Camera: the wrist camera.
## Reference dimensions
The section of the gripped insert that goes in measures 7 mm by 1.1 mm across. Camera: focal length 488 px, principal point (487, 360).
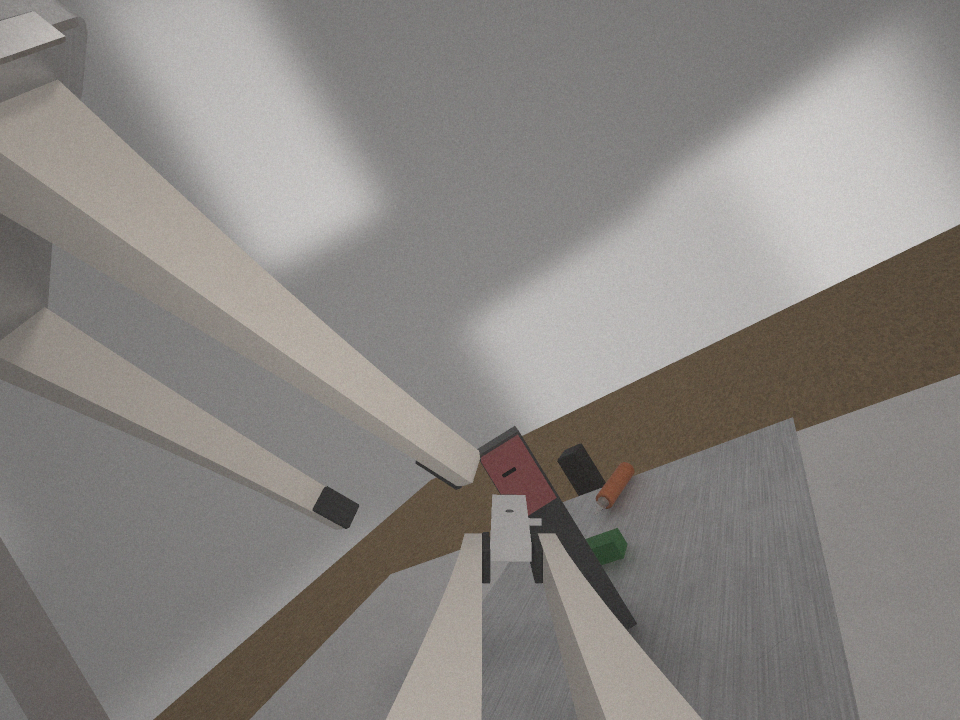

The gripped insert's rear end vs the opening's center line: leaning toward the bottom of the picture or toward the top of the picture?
up
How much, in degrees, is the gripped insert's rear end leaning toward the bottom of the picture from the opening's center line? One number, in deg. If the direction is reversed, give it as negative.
-2
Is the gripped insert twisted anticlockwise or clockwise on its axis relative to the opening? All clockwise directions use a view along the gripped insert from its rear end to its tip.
clockwise
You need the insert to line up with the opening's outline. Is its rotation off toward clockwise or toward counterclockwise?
It's off toward clockwise.
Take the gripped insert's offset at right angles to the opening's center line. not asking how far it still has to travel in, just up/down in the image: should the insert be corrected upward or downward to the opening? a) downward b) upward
b
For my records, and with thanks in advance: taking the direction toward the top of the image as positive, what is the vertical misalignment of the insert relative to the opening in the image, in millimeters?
-1.7 mm
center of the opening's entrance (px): (509, 472)
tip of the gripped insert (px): (508, 495)
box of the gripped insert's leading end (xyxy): [500, 494, 516, 497]
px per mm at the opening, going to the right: 2.0
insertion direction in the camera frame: [-0.02, 0.02, 1.00]
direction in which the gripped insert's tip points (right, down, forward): [0.04, 0.06, 1.00]
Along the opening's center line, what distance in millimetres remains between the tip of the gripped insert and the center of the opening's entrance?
Unclear from nearly end-on: probably 34 to 61 mm. A look from the side would settle it.
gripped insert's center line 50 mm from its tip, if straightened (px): (518, 534)
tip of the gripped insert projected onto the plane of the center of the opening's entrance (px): (503, 475)
